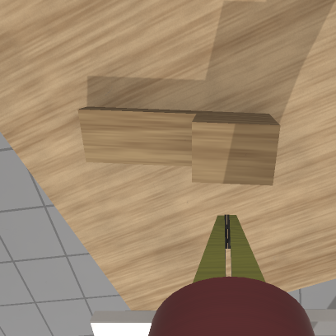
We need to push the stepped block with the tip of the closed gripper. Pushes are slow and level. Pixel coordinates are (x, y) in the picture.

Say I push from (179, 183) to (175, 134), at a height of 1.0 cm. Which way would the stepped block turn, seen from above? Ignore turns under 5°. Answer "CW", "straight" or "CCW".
CW
